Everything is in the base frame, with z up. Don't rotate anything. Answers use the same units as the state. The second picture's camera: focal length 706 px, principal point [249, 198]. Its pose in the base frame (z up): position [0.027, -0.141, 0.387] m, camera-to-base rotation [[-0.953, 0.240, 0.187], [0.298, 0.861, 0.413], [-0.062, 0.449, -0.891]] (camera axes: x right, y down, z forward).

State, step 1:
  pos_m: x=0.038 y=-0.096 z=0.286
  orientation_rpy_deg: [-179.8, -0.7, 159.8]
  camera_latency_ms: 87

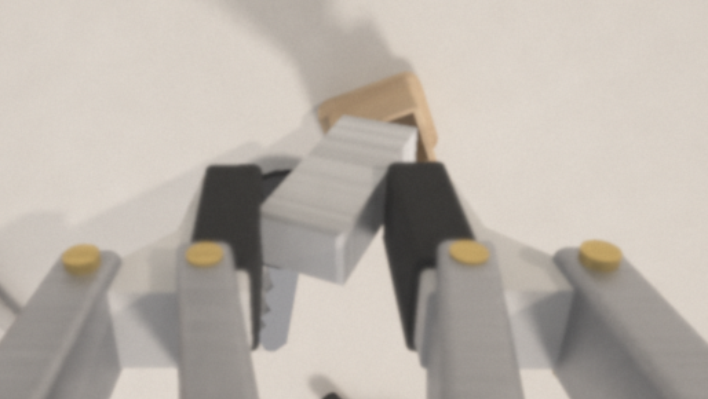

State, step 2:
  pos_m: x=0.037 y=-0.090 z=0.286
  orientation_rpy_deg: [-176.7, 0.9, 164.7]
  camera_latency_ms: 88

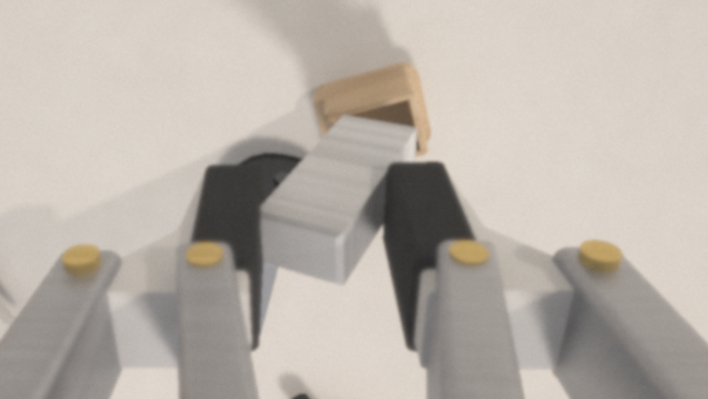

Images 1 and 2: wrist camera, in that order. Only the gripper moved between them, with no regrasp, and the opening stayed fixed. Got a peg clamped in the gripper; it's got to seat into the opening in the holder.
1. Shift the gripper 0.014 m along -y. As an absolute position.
x=0.037 y=-0.104 z=0.286
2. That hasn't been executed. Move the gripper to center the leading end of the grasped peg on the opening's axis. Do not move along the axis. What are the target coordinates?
x=0.037 y=-0.090 z=0.286
